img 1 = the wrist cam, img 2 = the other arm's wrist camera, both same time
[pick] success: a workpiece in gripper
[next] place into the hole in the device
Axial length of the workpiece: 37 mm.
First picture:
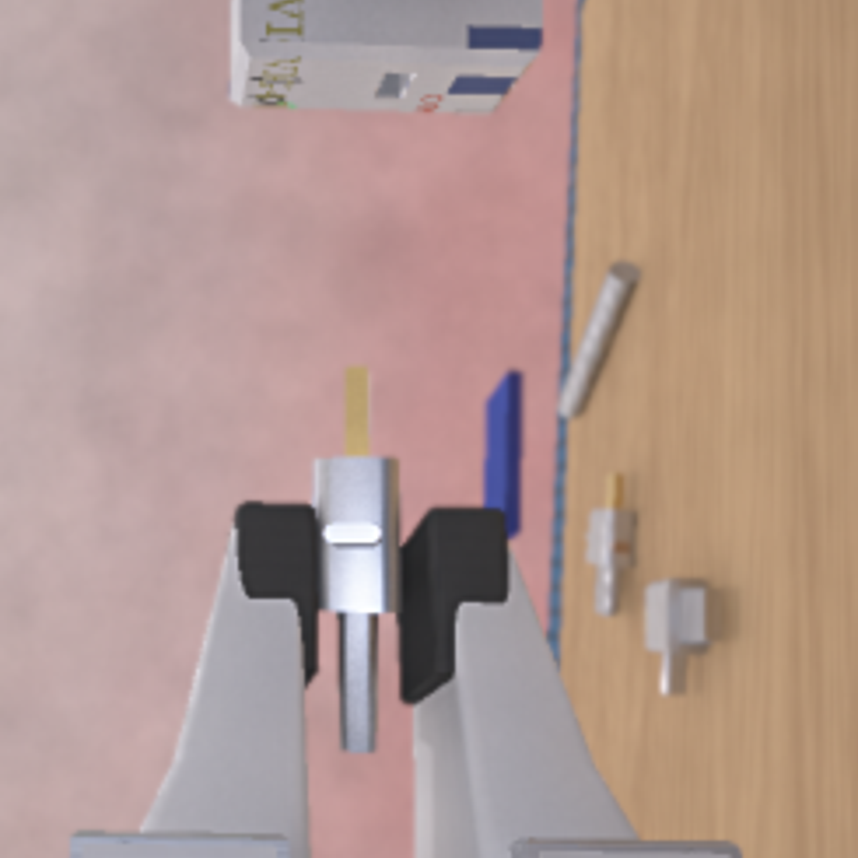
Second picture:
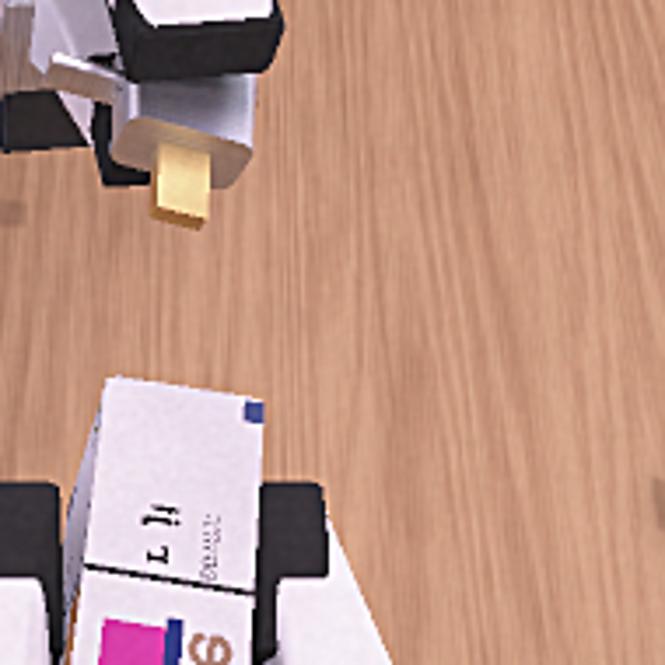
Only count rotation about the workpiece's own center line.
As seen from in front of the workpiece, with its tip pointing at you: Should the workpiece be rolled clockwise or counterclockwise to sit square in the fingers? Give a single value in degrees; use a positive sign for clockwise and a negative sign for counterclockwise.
-11.7
